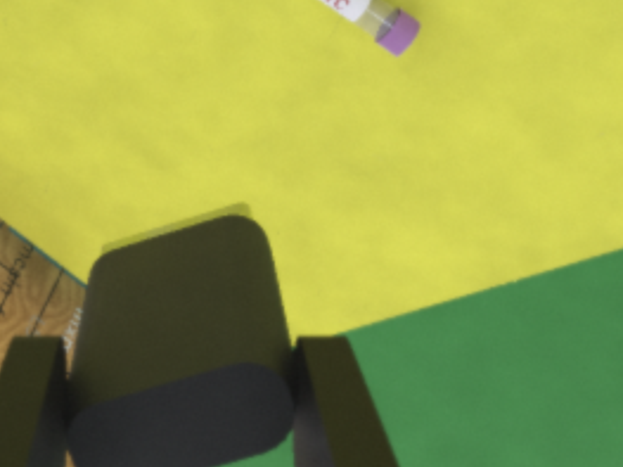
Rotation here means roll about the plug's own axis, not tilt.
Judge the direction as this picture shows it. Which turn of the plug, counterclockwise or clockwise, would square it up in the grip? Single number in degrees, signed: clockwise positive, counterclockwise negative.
18
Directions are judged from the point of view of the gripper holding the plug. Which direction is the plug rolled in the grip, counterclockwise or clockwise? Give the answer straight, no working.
Counterclockwise
